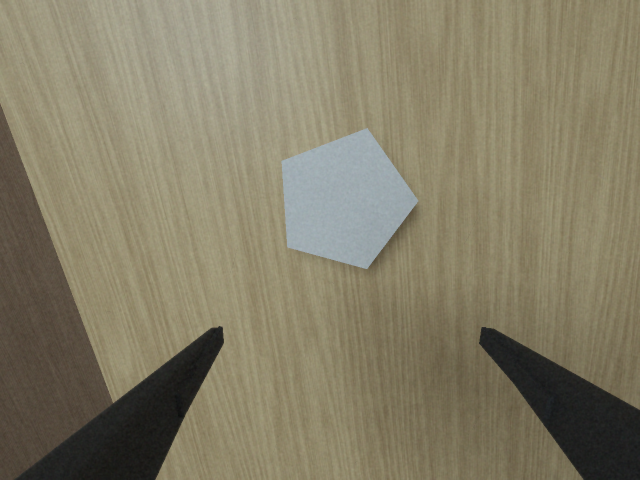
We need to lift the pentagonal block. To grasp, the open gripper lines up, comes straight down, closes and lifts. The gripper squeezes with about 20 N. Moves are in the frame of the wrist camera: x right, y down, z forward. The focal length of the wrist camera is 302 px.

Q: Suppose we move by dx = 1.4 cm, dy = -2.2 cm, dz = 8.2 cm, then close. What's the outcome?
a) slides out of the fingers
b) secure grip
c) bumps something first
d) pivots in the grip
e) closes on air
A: a

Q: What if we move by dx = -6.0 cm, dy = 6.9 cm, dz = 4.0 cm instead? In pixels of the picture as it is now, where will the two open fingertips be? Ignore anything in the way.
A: (120, 455) and (304, 456)

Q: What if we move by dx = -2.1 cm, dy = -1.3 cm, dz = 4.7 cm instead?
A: (210, 276) and (385, 276)

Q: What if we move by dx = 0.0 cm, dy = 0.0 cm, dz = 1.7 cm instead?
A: (237, 320) and (457, 321)

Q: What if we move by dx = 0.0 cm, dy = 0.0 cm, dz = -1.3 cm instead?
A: (209, 347) and (502, 348)

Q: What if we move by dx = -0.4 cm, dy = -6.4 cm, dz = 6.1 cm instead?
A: (251, 178) and (411, 178)

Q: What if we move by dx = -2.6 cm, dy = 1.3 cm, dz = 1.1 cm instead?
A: (162, 362) and (394, 362)

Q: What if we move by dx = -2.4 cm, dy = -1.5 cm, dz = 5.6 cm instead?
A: (211, 271) and (376, 271)

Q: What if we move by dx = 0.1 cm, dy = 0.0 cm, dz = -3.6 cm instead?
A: (175, 387) and (575, 388)
